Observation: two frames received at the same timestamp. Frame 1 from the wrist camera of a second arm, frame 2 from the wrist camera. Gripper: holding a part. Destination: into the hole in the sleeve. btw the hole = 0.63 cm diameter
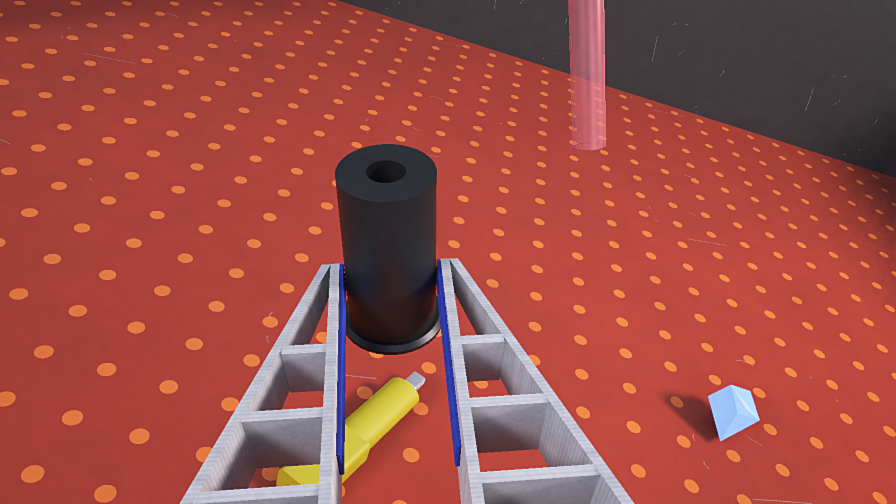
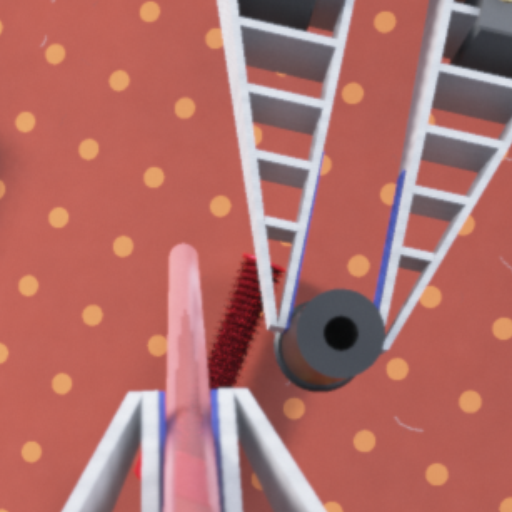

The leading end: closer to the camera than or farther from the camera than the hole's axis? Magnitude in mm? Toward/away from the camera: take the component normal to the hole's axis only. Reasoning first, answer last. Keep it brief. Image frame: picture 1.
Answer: Leading end at [589, 146], hole at [386, 171]
Gap along the axis ≈ 7.3 mm
Pushed straight in, it lands at [582, 187]
Its miss has a component of 4.8 px closer to the camera
Scale that way ≈ 3.71 px/mm
Offset = 4.8 / 3.71 = 1.3 mm
=> closer, 1.3 mm
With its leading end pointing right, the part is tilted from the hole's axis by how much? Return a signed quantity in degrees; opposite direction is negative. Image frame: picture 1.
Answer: +7
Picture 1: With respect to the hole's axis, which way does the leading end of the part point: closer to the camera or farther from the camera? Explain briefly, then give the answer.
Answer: If it were straight, the part would be seen about 58° from end-on
It's seen about 76° from end-on
Its rear end leans 76 - 58 = 18° farther from the camera, so its leading end points closer to the camera
=> closer
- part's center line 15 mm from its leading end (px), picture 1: [586, 41]
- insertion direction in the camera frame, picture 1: [-0.02, 0.76, 0.65]
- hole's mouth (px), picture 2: [340, 333]
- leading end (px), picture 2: [183, 257]
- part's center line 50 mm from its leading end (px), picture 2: [186, 337]
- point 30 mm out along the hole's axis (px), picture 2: [366, 317]
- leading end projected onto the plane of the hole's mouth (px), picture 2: [183, 263]
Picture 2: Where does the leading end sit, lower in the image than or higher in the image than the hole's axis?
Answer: higher
